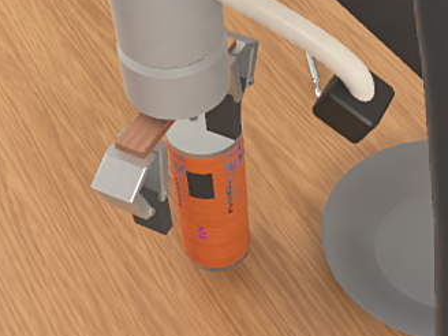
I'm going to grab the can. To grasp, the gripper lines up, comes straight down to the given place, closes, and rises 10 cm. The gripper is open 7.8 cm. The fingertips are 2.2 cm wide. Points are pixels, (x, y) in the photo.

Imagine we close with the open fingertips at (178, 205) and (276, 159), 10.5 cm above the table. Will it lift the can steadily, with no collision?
No.
